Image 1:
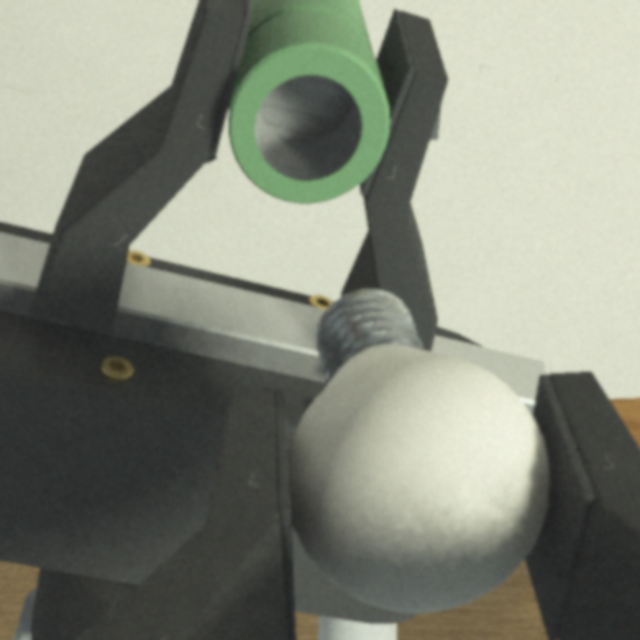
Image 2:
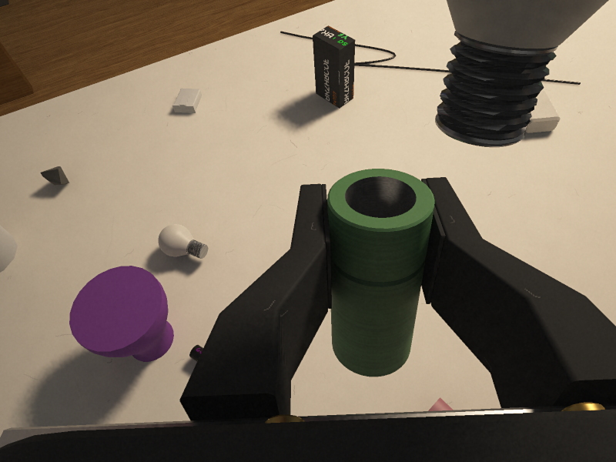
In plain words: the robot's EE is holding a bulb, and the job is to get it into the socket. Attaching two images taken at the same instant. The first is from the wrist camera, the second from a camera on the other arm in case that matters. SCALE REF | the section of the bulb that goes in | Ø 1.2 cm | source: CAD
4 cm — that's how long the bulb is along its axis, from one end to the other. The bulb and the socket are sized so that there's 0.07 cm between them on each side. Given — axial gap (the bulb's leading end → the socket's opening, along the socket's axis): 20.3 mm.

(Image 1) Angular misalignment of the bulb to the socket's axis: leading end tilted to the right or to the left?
Left

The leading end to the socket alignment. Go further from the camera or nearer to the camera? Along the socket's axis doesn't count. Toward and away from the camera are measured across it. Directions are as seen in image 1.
Nearer

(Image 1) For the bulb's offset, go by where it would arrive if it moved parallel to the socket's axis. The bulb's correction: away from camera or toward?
Toward the camera.
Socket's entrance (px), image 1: [308, 129]
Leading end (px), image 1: [362, 329]
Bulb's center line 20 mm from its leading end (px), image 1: [398, 436]
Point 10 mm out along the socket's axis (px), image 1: [312, 165]
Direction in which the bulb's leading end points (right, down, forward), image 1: [-0.11, -0.68, 0.72]
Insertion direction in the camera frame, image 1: [-0.01, -0.69, 0.72]
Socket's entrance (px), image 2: [380, 195]
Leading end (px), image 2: [477, 128]
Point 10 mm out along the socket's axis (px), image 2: [383, 149]
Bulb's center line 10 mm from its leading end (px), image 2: [501, 51]
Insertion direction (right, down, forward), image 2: [0.05, 0.76, 0.64]
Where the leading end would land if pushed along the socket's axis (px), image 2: [453, 241]
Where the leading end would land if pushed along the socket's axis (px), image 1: [349, 245]

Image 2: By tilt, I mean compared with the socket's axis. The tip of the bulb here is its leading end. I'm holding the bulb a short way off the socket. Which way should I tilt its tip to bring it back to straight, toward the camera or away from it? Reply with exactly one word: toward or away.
away

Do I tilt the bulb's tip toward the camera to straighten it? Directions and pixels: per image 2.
No.

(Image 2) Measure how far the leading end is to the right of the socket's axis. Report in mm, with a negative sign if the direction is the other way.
13

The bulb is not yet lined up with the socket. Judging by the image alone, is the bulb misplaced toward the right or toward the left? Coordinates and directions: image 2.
Toward the right
